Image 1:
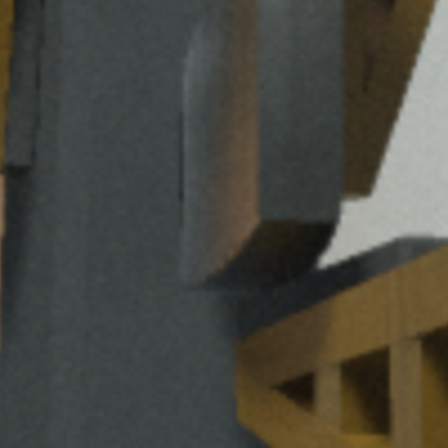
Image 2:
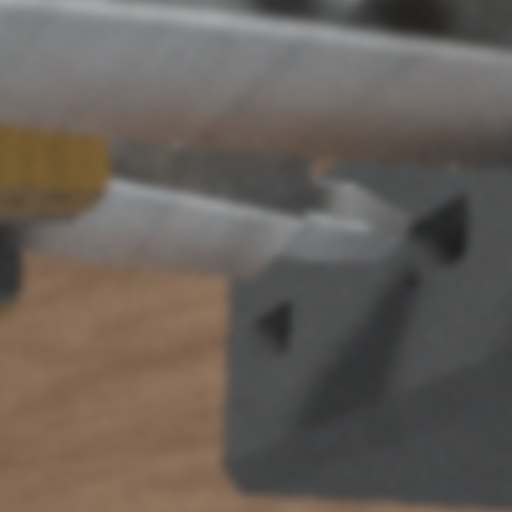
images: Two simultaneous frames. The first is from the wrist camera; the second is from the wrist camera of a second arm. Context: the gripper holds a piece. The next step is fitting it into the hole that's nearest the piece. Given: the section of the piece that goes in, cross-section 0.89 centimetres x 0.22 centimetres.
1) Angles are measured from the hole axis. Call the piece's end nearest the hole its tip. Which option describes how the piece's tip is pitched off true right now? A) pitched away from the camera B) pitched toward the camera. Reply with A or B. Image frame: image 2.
B
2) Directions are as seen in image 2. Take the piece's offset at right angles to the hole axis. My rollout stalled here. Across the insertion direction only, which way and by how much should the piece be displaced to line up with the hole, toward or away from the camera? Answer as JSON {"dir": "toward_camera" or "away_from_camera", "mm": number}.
{"dir": "toward_camera", "mm": 2}
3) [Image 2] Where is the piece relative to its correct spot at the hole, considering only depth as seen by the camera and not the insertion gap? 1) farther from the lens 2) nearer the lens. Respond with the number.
1
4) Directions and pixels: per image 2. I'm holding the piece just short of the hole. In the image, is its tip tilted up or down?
Down
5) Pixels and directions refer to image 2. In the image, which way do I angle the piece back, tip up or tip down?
Tip up
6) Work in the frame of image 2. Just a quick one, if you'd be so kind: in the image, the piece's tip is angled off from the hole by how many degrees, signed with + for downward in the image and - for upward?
+6.1°
